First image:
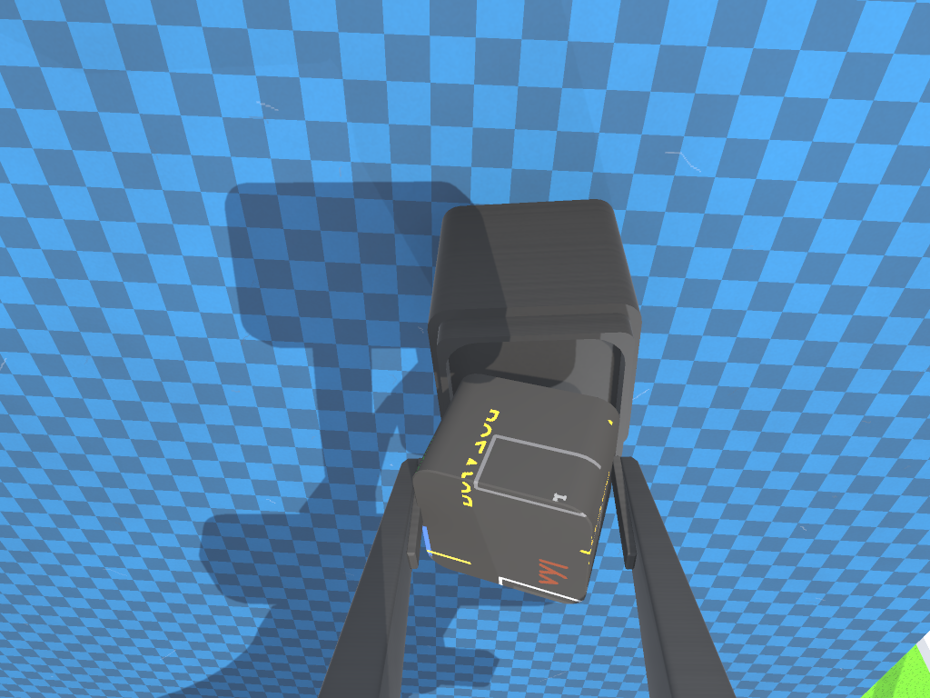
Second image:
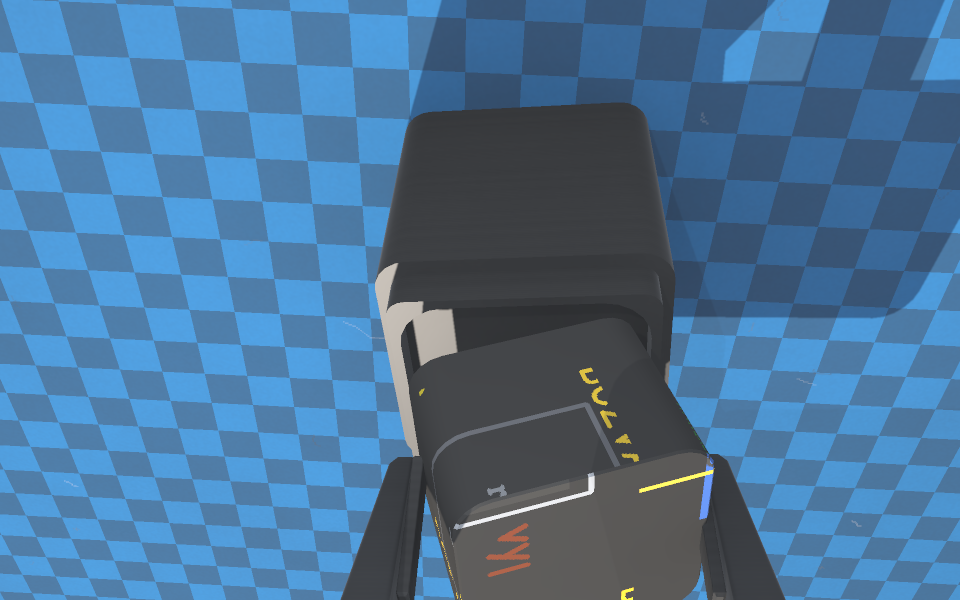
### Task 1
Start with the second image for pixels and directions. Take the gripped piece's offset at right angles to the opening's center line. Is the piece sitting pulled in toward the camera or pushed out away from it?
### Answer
Pulled in toward the camera, 2.3 mm.
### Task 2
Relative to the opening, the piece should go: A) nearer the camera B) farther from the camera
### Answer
B
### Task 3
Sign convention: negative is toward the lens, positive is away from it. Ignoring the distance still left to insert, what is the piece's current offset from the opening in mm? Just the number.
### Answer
-2.3
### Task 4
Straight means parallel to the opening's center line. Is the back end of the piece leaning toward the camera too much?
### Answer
Yes
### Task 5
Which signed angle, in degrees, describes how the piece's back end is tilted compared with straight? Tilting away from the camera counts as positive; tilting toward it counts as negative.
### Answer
-2°
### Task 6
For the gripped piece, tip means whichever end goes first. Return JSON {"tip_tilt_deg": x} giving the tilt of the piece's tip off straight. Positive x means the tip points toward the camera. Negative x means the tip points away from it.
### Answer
{"tip_tilt_deg": -2}
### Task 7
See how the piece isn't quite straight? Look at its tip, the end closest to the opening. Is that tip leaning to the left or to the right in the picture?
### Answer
Left
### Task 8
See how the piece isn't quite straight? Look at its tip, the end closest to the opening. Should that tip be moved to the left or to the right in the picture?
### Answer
Right
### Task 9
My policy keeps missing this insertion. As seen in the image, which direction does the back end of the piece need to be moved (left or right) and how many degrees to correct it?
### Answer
Left, 18 degrees
